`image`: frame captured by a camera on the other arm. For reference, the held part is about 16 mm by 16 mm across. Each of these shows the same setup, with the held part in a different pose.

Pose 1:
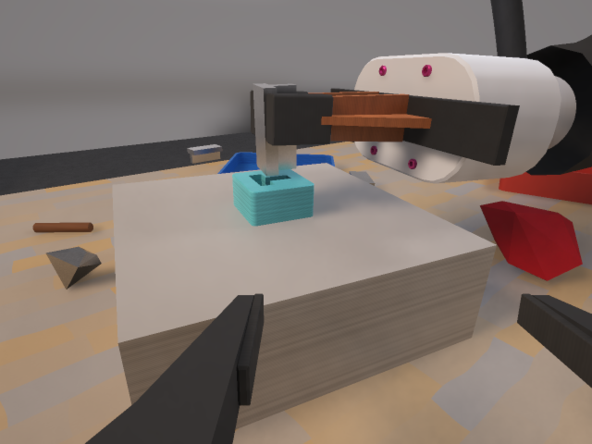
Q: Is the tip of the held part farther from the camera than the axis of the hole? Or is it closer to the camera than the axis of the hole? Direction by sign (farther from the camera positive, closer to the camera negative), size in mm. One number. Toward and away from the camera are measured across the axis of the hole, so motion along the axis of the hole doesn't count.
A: +5
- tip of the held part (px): (278, 168)
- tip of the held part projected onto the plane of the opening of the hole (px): (278, 175)

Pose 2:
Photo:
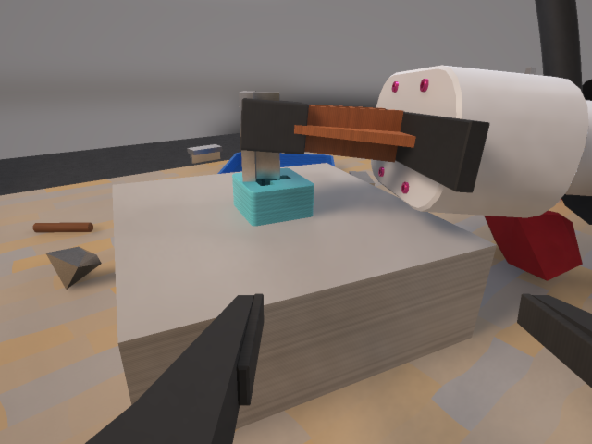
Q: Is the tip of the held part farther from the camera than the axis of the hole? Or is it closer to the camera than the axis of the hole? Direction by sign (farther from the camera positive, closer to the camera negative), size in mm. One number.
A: +1
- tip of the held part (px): (262, 177)
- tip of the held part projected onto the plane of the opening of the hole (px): (262, 178)

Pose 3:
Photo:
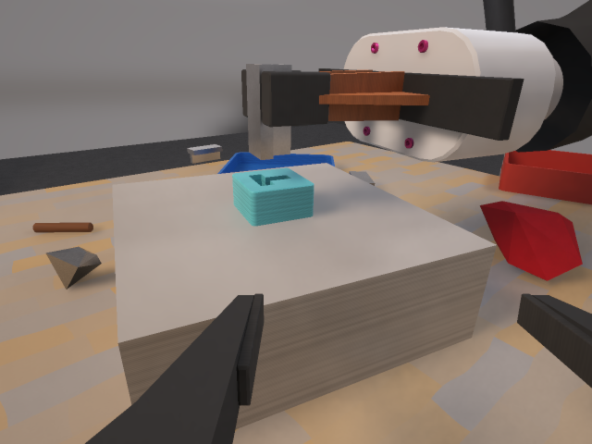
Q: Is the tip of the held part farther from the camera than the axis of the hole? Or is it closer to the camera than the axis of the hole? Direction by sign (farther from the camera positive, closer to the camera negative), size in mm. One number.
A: 0
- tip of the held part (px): (271, 154)
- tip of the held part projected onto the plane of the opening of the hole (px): (271, 178)

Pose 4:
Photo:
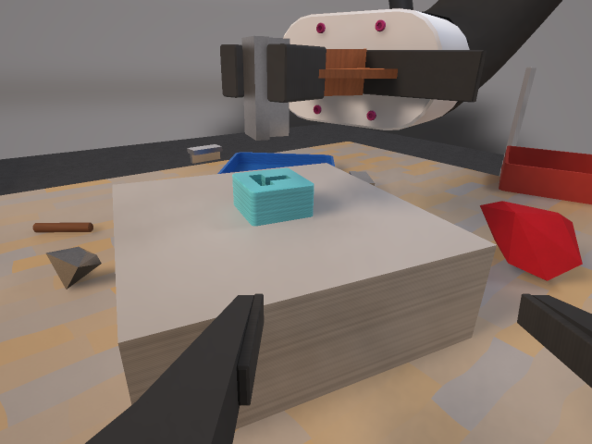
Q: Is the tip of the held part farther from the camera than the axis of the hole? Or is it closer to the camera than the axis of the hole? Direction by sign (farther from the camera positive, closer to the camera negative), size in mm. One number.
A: -6
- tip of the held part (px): (268, 135)
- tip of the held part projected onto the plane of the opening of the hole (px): (269, 182)

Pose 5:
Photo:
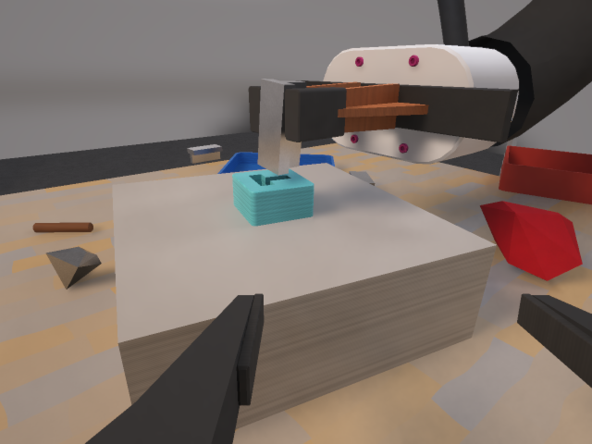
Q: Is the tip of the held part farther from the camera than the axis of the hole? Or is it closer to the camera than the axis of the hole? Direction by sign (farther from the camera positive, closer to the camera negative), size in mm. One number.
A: +2
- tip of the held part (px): (282, 167)
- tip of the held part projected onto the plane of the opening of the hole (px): (282, 177)

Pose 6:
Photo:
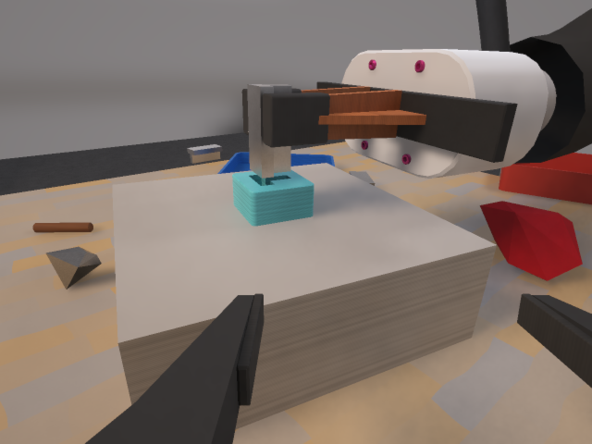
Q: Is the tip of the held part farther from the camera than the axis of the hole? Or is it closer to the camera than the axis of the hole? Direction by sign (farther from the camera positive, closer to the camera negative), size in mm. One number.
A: 0
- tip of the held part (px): (272, 171)
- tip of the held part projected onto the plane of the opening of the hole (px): (272, 178)

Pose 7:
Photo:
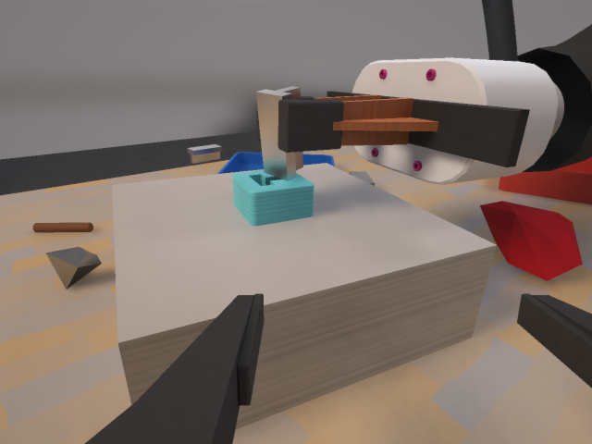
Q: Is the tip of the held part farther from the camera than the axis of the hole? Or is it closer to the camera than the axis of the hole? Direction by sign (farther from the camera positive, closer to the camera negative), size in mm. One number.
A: +7
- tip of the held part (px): (287, 171)
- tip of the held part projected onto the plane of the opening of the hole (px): (287, 174)
